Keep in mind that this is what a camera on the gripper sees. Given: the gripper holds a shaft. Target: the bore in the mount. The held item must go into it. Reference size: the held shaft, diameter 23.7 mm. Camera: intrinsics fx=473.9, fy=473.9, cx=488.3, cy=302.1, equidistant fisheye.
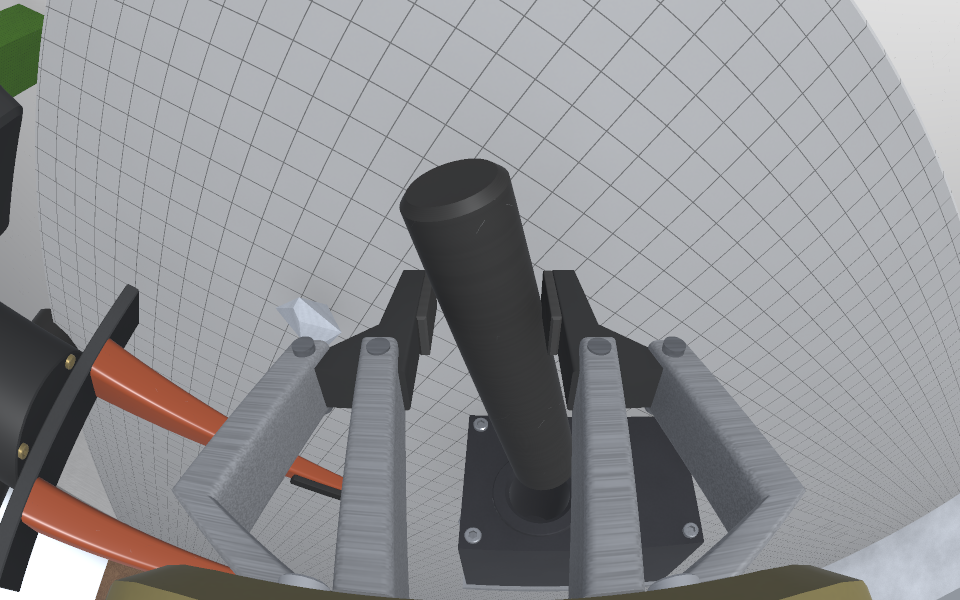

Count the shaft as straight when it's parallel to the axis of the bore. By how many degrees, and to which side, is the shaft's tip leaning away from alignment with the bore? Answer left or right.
13 degrees, right

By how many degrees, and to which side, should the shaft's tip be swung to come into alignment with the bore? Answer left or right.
13 degrees, left

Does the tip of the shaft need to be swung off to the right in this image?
No.

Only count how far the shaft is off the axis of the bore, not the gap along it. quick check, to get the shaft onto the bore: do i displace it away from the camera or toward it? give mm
toward the camera, 3 mm

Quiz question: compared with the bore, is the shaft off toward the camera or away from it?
Away from it
